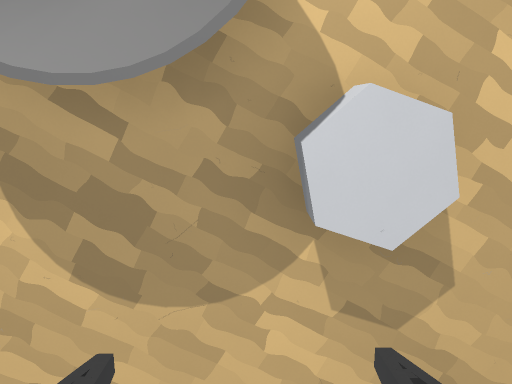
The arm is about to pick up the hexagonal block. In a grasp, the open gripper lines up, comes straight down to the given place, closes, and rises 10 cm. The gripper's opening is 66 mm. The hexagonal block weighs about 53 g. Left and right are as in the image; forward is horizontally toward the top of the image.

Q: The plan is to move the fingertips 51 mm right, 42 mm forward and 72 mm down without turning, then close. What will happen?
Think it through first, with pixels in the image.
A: Open fingertips: (288, 158) and (447, 157)
Their height above the table: 5 mm
Way in: clear.
The fingers overlap it by 16 mm from their tips.
Width at the pads: 58 mm
Once gripped, the pads press on it about 10° from head-on.
Weight: about 53 g
Center of mass: (372, 166), 3 mm horizontally from the middle of where it's gripped
The pads can hold that.
Answer: It's held firmly, and lifts cleanly.
